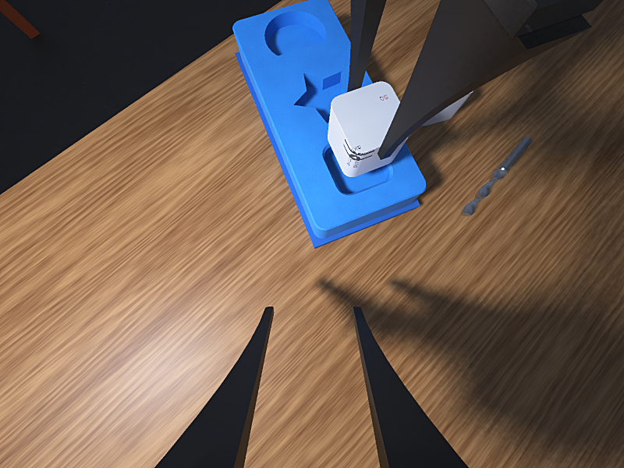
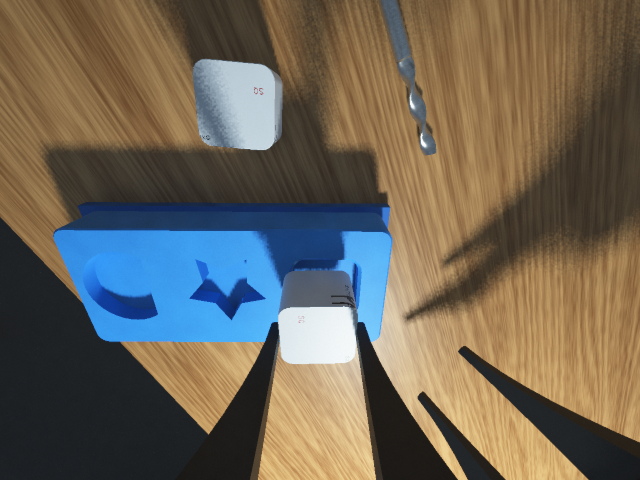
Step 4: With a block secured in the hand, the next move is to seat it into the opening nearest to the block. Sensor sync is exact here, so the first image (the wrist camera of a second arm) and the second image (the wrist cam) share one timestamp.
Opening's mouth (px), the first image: [357, 162]
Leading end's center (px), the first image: [360, 146]
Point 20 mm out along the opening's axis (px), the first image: [363, 146]
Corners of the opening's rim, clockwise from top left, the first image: [321, 148], [370, 130], [394, 176], [343, 195]
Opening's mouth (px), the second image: [325, 288]
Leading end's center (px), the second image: [317, 297]
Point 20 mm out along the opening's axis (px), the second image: [326, 309]
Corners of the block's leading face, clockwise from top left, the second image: [283, 270], [351, 269], [347, 321], [286, 322]
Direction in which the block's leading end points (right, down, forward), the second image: [-0.02, -0.45, 0.89]
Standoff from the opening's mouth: 1.15 cm
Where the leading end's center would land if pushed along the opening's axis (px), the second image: [317, 286]
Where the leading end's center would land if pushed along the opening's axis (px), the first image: [357, 155]
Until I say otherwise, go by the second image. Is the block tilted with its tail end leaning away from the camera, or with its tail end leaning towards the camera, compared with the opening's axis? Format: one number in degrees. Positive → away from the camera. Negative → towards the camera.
+1
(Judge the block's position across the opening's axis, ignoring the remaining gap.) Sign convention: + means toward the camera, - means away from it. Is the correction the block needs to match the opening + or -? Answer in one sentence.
The correction is -.
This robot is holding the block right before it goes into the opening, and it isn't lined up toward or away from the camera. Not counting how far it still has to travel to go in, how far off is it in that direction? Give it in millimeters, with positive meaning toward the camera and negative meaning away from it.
+2.2 mm
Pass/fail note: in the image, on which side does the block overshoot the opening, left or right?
Left
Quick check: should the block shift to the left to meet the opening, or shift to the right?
It should shift to the right.
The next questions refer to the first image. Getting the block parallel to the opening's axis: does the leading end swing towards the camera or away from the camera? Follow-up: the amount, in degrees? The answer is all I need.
1° towards
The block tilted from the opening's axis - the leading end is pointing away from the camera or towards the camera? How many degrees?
1° away
